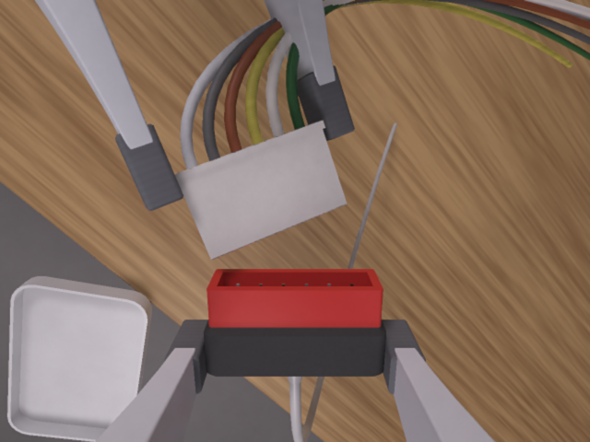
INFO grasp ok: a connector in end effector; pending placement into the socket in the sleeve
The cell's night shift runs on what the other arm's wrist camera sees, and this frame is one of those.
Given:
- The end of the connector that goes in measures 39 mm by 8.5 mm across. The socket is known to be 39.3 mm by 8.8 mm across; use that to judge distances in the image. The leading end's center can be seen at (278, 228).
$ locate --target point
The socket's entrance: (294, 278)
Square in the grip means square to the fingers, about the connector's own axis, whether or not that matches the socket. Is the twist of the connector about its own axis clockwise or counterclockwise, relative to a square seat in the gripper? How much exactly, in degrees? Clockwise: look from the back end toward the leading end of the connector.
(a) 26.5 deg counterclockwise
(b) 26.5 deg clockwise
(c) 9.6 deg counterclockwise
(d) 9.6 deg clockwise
d
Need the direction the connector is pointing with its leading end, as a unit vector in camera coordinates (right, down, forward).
[0.33, 0.91, 0.23]
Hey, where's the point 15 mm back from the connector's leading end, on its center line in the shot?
(258, 177)
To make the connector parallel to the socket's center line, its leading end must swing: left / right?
Left
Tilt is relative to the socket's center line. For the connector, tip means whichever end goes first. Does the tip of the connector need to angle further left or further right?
Further left
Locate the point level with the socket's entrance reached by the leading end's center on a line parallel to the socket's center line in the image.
(278, 266)
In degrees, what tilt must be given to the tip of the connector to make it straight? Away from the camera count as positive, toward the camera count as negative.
+2.6°
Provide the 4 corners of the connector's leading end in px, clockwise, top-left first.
(210, 252), (336, 201), (347, 204), (211, 260)
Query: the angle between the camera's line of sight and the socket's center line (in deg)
65.4
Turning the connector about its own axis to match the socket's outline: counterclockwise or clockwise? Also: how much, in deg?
15.5 deg clockwise
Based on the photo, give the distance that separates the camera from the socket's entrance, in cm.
10.5 cm
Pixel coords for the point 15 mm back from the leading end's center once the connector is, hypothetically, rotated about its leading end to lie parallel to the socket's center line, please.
(277, 174)
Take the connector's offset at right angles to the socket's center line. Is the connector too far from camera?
Yes
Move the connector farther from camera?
No
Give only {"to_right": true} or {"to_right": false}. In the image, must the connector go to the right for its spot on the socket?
{"to_right": true}
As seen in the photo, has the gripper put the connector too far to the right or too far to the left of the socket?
It has put it too far to the left.
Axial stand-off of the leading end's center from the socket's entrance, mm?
11.3 mm
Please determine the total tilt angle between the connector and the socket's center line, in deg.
19.5
